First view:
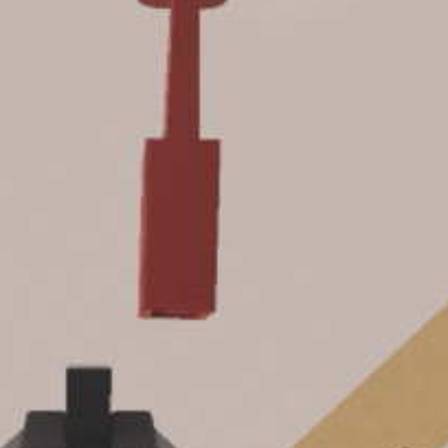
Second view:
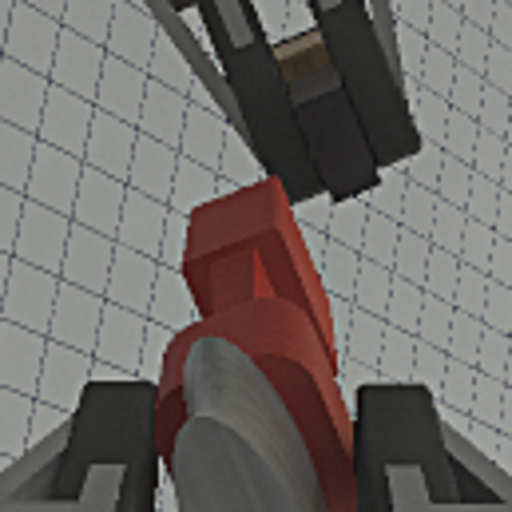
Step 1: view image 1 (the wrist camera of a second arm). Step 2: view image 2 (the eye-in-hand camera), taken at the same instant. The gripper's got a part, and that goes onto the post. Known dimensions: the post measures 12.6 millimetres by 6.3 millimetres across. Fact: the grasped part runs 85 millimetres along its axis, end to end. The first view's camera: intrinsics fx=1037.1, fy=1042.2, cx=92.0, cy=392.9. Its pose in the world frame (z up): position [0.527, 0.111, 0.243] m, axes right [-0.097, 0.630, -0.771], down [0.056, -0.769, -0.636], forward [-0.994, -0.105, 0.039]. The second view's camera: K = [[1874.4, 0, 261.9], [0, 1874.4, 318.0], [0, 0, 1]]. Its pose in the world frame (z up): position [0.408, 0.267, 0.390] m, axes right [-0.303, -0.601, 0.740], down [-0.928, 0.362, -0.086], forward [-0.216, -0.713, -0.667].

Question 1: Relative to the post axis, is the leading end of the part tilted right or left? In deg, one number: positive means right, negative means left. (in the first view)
-2
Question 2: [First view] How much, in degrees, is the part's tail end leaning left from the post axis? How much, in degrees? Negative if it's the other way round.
-2
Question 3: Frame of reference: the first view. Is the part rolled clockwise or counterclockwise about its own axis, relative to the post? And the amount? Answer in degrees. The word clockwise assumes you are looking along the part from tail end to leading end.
1 degree clockwise
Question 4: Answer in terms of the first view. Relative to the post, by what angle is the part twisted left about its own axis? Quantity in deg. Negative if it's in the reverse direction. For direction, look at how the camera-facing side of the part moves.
1
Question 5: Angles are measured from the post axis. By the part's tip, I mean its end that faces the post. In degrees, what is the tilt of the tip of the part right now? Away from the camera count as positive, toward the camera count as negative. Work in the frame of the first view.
-3°
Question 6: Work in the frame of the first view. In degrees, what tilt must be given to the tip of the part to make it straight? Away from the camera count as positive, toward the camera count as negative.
+3°
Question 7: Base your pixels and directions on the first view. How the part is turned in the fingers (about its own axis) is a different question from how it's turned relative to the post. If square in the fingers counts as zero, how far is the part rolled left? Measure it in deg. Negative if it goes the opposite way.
-22
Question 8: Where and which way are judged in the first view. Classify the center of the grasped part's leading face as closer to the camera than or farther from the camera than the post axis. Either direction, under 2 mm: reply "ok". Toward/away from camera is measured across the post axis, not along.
Farther
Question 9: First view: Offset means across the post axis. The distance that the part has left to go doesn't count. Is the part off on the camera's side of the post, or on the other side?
the other side
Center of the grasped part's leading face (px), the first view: (174, 315)
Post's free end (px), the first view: (89, 367)
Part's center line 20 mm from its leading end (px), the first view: (178, 183)
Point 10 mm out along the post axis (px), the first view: (89, 297)
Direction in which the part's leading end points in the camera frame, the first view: [-0.03, 1.00, 0.00]
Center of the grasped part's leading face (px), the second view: (260, 259)
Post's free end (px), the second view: (337, 145)
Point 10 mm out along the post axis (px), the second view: (341, 157)
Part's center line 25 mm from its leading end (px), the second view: (260, 321)
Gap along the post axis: 7.6 mm
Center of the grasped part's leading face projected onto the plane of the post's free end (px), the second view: (260, 247)
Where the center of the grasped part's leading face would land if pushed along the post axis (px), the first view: (174, 365)
